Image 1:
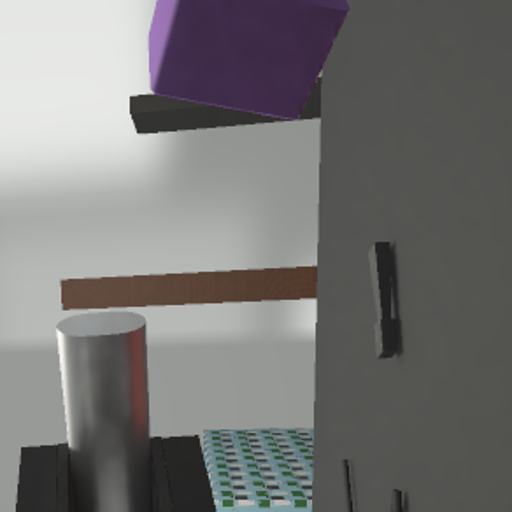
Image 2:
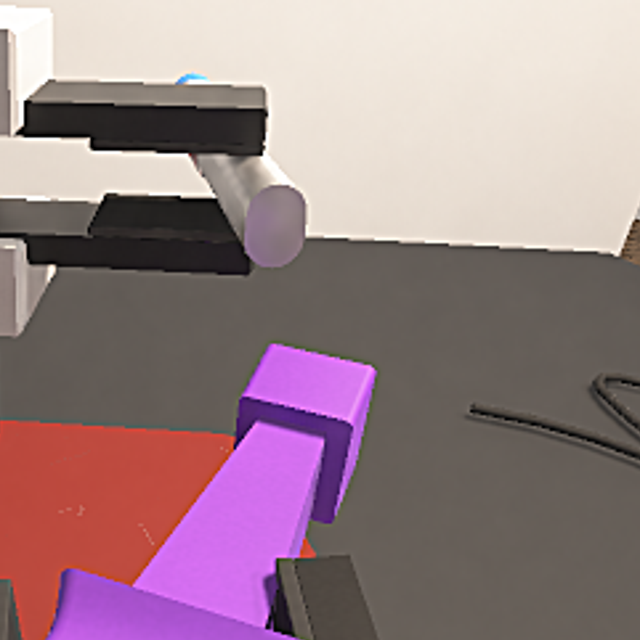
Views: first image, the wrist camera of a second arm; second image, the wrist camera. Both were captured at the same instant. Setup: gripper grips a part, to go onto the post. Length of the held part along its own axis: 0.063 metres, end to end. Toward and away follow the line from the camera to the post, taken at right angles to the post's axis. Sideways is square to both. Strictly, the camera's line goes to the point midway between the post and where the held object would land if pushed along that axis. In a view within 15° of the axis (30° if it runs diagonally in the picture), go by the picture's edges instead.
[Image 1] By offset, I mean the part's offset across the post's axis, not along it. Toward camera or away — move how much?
2.7 mm toward the camera.
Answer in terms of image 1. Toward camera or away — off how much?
2.7 mm away from the camera.
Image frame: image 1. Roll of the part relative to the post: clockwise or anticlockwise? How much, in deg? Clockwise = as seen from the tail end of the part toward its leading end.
clockwise, 1°
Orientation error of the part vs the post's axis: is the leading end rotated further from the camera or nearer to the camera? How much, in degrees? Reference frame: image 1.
further, 25°
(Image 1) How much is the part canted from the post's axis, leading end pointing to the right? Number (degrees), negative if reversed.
-16
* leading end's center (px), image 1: (220,77)
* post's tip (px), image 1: (100,323)
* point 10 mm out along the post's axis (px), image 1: (95,249)
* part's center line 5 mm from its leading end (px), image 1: (235,32)
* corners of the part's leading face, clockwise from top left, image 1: (147,34), (282,61), (299,122), (149,94)
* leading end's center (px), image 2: (312,406)
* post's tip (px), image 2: (275,226)
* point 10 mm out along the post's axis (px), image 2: (289,246)
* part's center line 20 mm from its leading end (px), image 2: (267,506)
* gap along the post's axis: 28.5 mm
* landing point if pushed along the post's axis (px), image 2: (273,329)
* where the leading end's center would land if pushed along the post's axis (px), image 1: (216,310)
